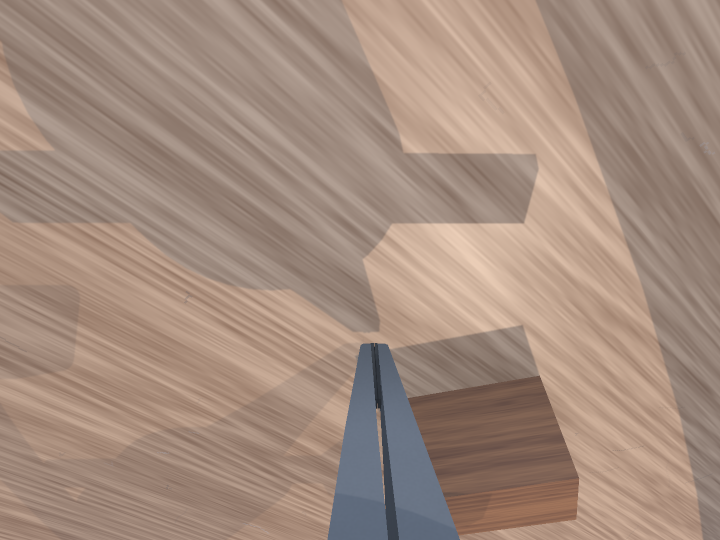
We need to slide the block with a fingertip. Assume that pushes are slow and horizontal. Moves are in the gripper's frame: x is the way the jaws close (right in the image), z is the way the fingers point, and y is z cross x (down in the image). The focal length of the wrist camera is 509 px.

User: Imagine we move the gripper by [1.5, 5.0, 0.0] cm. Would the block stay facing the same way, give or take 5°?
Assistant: No

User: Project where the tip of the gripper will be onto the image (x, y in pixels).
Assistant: [409, 439]

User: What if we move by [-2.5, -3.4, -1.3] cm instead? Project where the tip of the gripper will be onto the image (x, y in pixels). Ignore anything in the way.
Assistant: [279, 293]

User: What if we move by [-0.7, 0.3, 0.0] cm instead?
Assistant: [352, 354]
